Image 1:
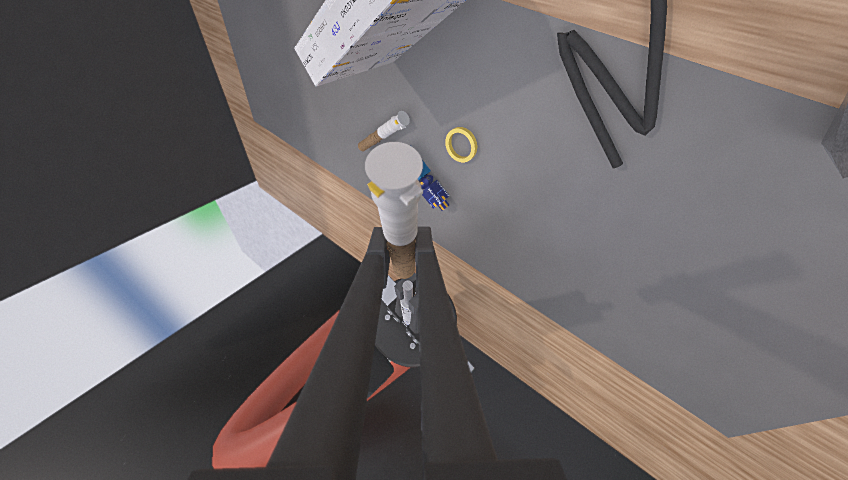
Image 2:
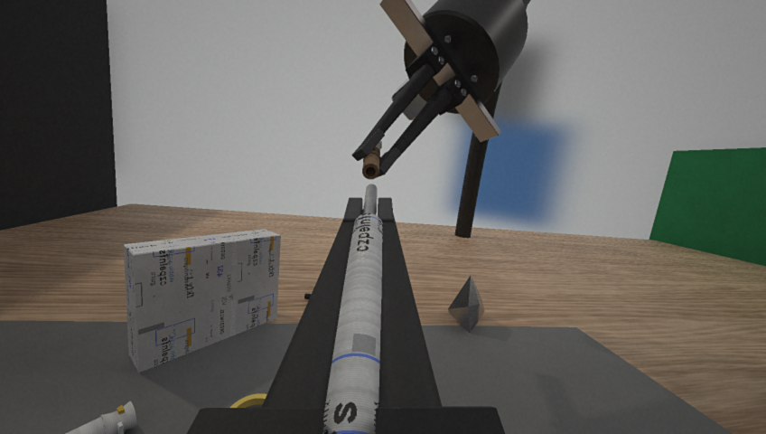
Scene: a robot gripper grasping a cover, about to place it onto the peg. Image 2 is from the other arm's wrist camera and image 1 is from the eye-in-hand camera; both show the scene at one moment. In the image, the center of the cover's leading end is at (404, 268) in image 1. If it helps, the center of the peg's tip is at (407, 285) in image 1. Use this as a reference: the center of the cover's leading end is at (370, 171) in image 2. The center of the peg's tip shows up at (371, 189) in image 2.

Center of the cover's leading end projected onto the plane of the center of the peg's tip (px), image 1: (405, 284)
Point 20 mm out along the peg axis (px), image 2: (372, 176)
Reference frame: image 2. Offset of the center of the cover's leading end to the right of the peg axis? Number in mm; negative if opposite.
-1.4
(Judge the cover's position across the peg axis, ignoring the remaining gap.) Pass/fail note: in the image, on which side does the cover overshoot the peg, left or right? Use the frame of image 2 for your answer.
Left
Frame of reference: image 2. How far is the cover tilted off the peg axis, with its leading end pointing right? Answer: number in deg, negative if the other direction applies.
0
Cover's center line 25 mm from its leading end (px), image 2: (371, 159)
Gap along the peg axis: 27.0 mm
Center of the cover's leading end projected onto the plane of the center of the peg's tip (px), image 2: (368, 188)
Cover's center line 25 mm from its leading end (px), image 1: (402, 247)
